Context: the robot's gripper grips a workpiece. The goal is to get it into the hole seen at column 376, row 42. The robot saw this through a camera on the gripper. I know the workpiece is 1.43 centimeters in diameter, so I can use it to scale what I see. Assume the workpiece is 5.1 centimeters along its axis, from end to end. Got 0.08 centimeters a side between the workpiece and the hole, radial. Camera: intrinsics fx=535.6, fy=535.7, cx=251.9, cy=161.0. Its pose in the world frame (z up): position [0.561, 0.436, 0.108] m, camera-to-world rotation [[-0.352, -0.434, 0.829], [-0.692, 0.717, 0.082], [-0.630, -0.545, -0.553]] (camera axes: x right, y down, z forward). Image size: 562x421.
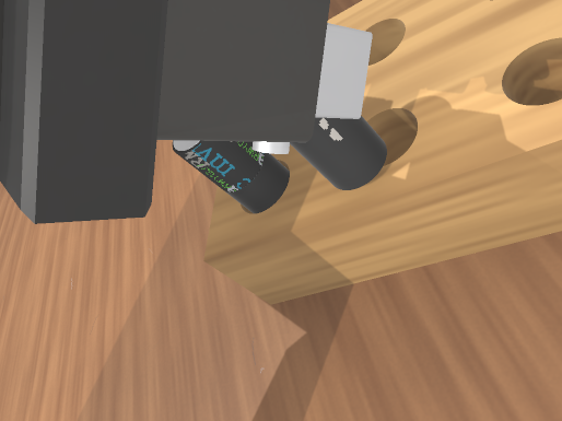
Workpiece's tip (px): (357, 162)
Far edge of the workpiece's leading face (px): (346, 145)
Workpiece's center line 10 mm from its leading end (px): (332, 136)
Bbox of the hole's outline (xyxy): [350, 18, 405, 66]
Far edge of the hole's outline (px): (365, 30)
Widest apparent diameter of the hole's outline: 65 px
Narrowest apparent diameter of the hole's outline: 34 px
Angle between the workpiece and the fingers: 34°
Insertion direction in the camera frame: [0.63, 0.55, 0.55]
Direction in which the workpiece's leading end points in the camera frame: [0.63, 0.55, 0.55]
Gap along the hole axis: 1.9 mm
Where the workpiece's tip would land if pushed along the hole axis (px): (362, 167)
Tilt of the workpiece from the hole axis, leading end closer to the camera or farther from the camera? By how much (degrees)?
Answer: 0°
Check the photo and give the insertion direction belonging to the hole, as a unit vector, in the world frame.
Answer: [0.00, 0.00, -1.00]
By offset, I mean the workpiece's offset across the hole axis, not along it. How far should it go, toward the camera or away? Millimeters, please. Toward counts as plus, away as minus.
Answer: -34.1 mm
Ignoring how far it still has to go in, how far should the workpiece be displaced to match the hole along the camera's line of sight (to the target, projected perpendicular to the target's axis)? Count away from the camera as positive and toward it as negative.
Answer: +34.1 mm
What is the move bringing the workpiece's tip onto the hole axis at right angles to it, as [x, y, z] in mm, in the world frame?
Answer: [29.5, -27.0, 0.0]
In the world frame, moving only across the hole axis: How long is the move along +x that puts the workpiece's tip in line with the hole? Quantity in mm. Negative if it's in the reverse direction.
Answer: 29.5
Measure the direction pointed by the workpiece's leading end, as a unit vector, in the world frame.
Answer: [0.00, 0.00, -1.00]
